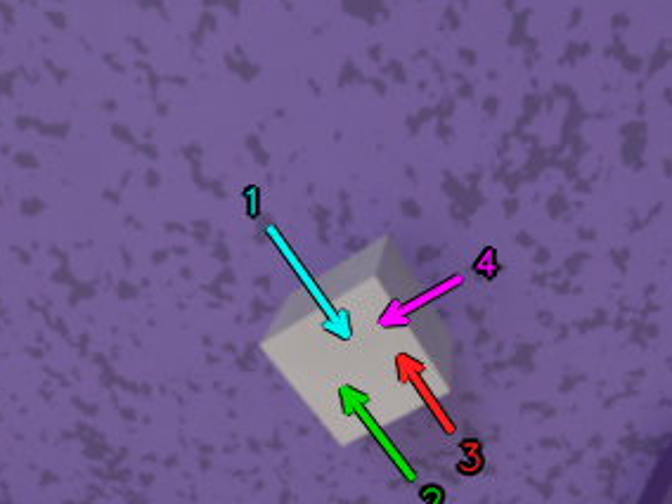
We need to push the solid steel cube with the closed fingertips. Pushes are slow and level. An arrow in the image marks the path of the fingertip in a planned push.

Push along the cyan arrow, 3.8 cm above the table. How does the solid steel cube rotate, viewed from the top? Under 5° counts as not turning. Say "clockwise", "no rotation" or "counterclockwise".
no rotation

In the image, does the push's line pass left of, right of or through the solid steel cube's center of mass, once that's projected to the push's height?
Through it

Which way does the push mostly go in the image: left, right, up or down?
down

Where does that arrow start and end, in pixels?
From (270, 229) to (345, 334)
